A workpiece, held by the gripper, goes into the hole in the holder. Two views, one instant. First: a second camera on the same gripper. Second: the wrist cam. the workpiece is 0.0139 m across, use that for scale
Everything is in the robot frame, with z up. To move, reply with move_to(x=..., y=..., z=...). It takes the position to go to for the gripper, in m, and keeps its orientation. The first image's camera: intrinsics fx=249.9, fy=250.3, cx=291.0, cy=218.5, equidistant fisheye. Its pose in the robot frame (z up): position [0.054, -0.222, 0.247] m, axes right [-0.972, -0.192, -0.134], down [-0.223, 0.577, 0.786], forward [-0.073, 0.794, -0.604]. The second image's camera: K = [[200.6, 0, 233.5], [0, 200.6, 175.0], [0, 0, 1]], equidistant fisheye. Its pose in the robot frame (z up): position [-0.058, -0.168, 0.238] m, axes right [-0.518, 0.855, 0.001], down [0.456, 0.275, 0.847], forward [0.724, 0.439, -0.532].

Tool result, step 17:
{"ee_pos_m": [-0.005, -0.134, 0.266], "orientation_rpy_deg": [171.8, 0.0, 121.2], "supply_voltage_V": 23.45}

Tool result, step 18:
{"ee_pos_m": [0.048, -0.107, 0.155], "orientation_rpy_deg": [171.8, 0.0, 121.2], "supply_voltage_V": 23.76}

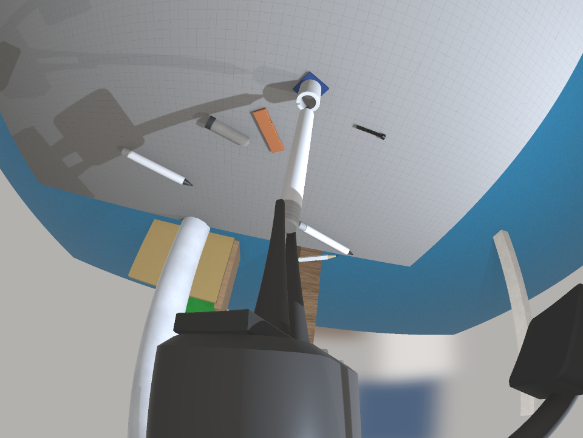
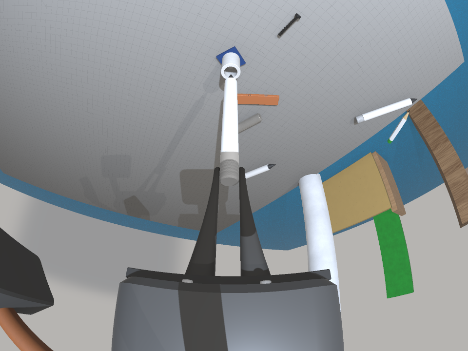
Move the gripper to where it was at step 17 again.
move_to(x=-0.005, y=-0.134, z=0.266)
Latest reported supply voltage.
23.76 V
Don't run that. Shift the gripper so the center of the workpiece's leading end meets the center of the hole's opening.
move_to(x=0.049, y=-0.107, z=0.147)
